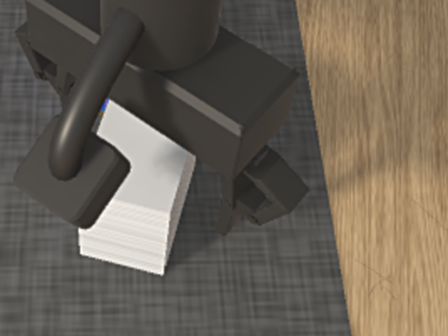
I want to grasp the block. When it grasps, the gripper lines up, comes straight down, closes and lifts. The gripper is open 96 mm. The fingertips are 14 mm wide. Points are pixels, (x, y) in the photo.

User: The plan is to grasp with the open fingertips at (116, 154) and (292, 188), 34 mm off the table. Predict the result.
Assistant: A finger hits the block on the way in.
